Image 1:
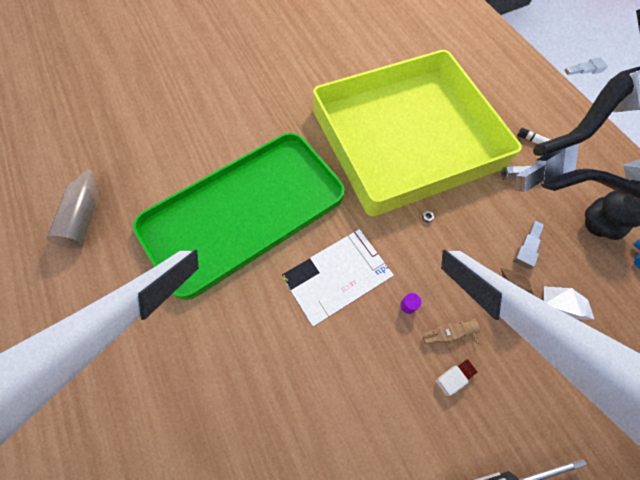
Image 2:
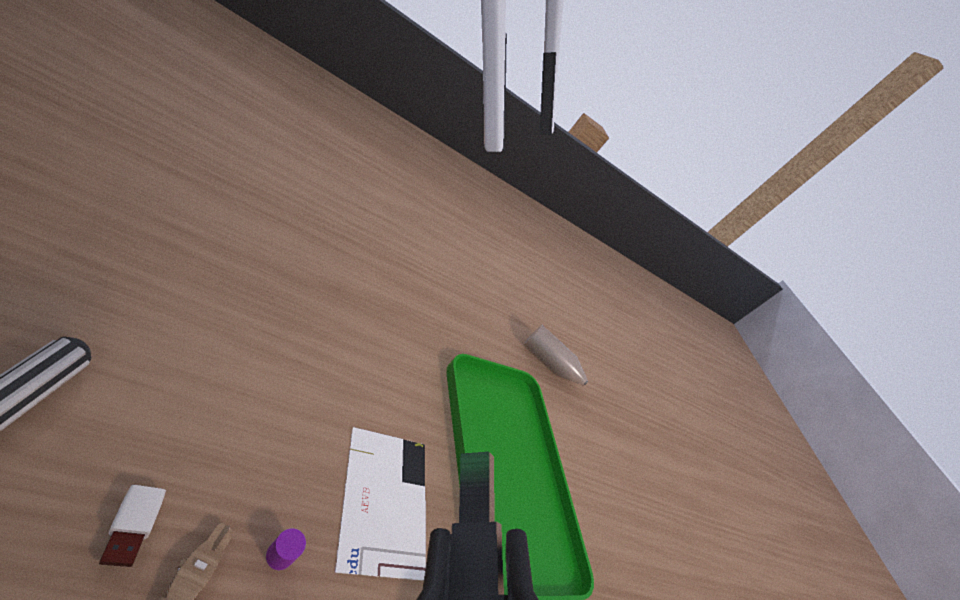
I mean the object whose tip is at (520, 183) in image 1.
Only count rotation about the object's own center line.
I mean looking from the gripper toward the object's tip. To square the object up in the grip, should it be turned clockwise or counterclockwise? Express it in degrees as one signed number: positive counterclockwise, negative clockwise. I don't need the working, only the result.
-17
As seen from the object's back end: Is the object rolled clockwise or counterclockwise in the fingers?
Counterclockwise
